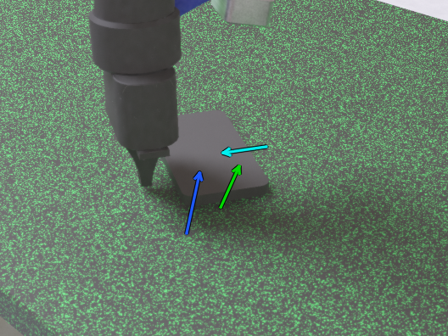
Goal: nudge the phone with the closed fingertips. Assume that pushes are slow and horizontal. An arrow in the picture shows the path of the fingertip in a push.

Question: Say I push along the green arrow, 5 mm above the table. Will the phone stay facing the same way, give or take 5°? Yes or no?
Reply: No
